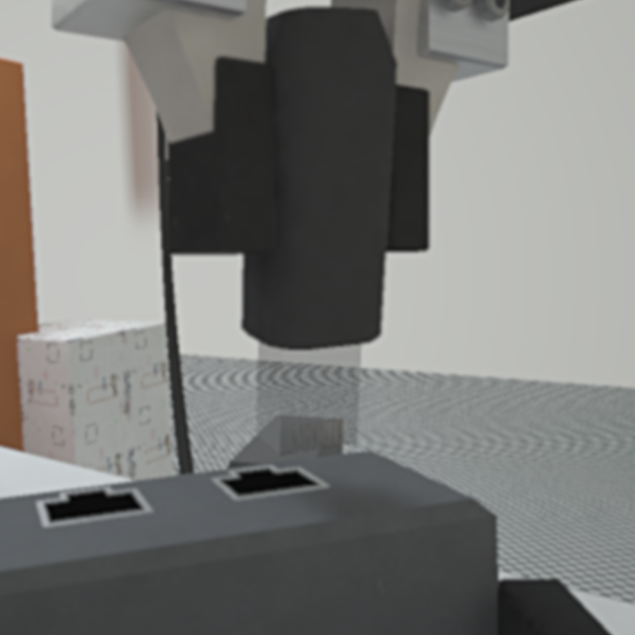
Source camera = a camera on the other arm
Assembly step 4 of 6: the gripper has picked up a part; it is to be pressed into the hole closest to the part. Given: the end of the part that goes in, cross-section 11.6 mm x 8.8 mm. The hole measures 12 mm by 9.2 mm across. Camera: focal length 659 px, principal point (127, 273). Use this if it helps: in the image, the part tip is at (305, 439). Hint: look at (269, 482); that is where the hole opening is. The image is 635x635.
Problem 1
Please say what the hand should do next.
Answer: Swing the part's rear end 4 degrees left and 9 degrees farther from the camera, pivoting on its tip. Twist it 3 degrees clockwise, as seen from its rear end. Shift the part 5.1 mm left and 1.7 mm closer to the camera. Then guide it straight in.
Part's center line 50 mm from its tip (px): (319, 60)
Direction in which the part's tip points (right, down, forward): [0.02, 0.98, 0.19]
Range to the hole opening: 9.7 cm
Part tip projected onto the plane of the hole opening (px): (307, 479)
